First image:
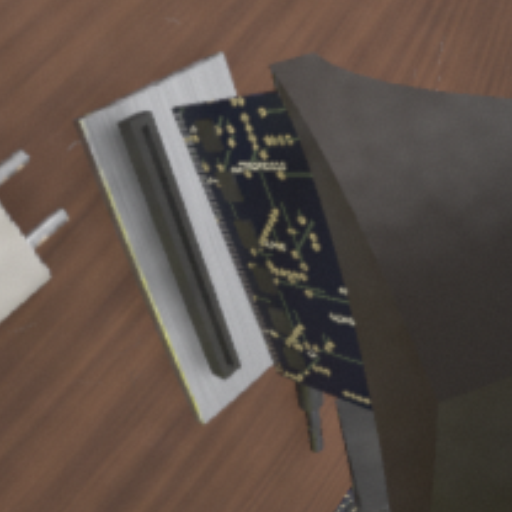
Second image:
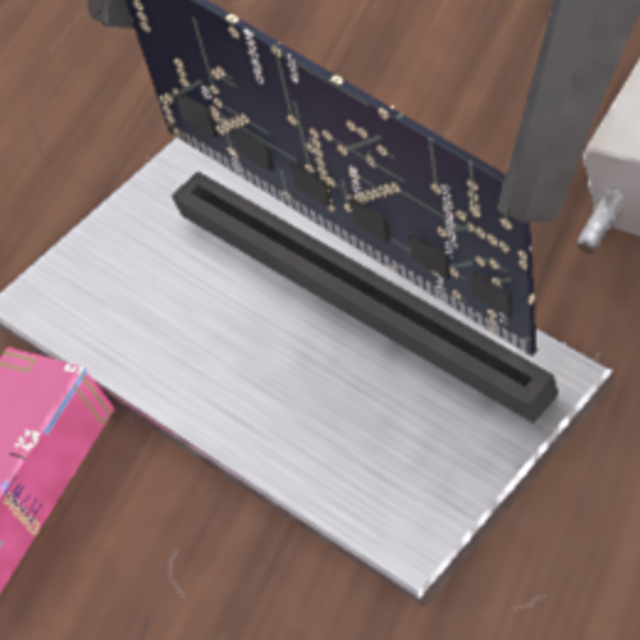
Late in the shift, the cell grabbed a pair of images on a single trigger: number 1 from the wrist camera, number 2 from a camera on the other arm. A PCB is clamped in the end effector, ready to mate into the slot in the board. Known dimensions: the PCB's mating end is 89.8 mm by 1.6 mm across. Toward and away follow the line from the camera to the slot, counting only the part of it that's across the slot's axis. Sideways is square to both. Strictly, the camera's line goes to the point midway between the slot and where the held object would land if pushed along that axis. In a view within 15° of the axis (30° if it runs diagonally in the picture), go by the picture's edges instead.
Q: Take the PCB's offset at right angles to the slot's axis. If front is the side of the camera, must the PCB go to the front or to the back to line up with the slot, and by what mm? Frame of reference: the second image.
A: To the back, 5 mm.

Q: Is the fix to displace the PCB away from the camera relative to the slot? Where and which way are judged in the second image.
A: Yes

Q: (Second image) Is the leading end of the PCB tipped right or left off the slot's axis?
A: left

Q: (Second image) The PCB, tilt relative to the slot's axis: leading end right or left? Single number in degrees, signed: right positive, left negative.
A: -7

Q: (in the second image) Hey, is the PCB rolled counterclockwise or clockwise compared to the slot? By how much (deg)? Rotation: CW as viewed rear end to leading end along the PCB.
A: 0°
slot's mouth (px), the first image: [192, 260]
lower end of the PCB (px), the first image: [231, 254]
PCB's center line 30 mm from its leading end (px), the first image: [307, 269]
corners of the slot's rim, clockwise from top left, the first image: [142, 131], [149, 128], [233, 362], [228, 367]
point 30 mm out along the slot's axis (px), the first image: [264, 279]
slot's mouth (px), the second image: [353, 281]
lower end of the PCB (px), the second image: [346, 239]
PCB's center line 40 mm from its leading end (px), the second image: [315, 88]
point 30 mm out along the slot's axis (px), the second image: [313, 184]
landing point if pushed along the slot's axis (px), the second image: [370, 296]
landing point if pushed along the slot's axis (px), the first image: [190, 244]
